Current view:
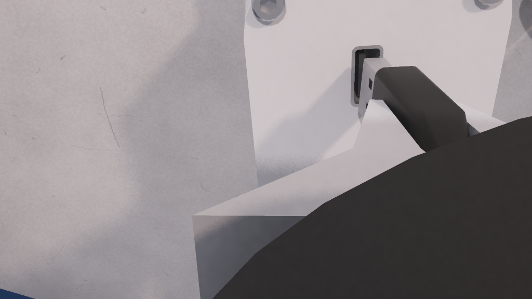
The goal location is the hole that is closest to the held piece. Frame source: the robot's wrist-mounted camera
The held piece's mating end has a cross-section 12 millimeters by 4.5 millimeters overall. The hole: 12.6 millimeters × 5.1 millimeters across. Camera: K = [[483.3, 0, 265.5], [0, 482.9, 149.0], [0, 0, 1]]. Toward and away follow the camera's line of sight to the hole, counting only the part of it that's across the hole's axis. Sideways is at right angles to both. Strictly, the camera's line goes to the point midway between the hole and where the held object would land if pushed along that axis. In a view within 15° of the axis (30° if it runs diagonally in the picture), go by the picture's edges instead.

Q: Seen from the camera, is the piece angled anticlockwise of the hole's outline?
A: No
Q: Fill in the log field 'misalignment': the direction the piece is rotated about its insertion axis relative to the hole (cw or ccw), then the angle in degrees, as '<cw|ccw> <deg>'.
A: cw 4
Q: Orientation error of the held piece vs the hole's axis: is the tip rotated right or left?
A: Left
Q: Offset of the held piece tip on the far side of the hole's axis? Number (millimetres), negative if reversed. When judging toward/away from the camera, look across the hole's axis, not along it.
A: 0.9
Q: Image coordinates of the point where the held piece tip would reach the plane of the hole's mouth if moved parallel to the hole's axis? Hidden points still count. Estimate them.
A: (368, 80)
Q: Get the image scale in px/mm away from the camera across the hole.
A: 4.2
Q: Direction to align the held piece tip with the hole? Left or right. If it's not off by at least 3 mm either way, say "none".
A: none
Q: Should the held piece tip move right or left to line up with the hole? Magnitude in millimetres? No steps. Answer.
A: Left, 0.2 mm
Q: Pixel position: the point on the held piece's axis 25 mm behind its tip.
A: (418, 144)
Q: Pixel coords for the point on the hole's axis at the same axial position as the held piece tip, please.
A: (368, 81)
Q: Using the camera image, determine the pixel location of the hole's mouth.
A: (366, 76)
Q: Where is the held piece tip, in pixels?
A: (370, 84)
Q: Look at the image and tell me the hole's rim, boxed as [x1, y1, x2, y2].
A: [353, 48, 380, 104]
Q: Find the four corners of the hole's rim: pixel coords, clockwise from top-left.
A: (355, 49), (380, 48), (376, 102), (353, 104)
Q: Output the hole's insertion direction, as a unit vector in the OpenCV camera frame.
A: [-0.01, -0.53, 0.85]
